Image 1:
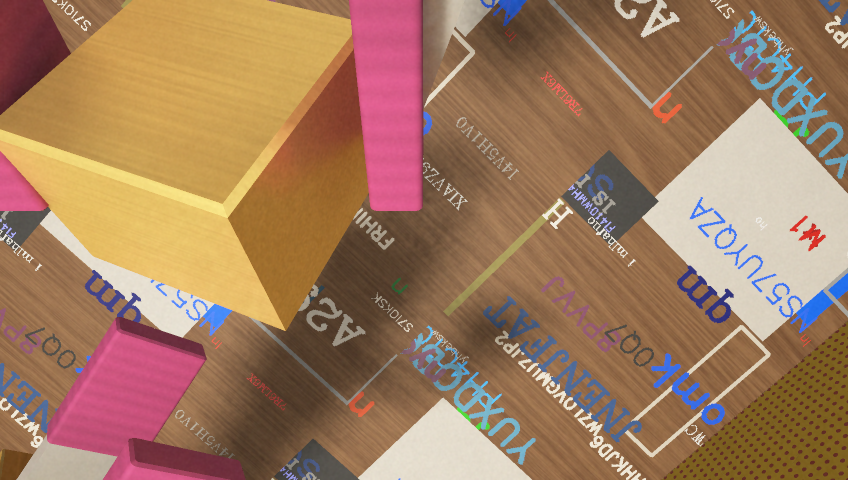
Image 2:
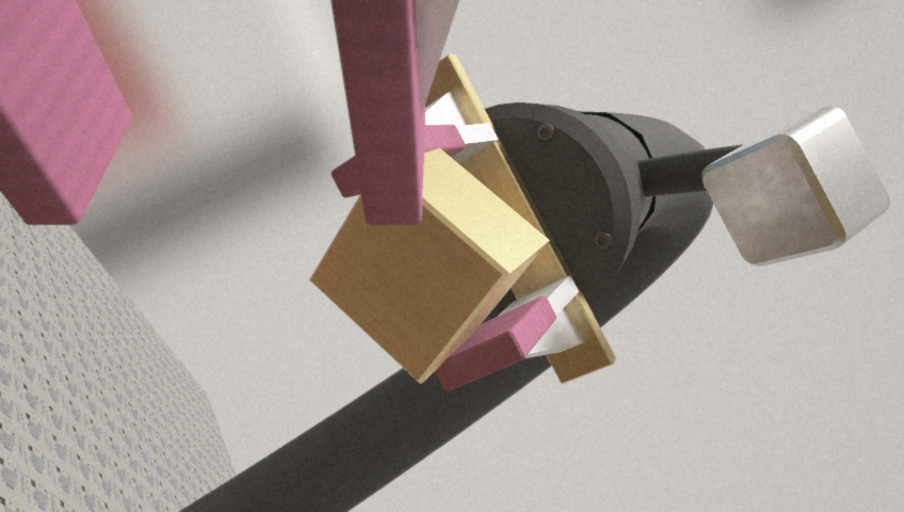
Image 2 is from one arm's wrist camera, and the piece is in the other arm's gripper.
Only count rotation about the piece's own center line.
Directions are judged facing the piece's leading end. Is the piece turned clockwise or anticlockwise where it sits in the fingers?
Anticlockwise

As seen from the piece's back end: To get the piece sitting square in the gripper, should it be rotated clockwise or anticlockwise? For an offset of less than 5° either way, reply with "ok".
Anticlockwise
